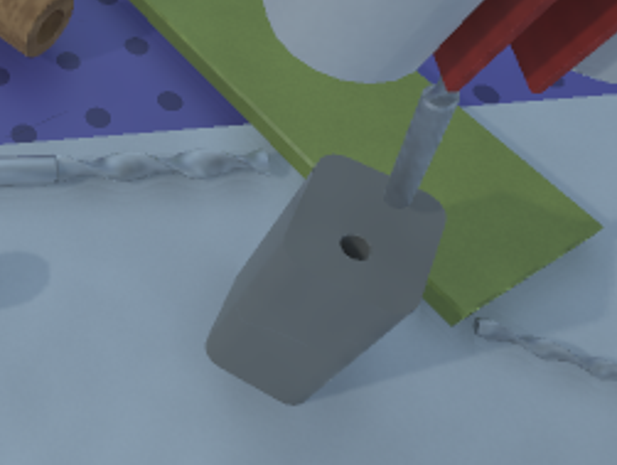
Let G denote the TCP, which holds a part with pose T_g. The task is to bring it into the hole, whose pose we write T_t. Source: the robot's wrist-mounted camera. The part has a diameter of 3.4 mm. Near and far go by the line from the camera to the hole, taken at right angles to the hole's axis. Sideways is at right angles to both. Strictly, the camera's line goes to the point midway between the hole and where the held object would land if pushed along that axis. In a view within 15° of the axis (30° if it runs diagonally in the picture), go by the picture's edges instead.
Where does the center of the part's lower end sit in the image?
(397,197)
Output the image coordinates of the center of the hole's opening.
(356,246)
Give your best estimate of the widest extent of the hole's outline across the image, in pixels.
32
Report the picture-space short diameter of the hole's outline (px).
22
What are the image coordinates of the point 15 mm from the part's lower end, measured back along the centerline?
(418,147)
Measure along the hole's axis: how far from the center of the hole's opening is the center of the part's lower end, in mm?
3.8 mm
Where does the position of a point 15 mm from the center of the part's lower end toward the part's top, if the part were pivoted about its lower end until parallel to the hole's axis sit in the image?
(458,130)
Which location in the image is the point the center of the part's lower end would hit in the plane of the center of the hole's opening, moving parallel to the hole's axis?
(383,212)
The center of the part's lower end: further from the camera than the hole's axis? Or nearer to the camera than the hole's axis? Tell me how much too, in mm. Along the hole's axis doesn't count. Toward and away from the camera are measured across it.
7.7 mm further
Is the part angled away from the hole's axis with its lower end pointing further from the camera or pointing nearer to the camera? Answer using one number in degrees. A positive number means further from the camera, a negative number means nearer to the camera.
19
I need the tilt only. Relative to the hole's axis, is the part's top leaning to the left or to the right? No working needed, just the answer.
Left
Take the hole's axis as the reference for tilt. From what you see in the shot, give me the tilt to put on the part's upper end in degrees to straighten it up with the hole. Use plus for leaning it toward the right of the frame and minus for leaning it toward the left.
7°
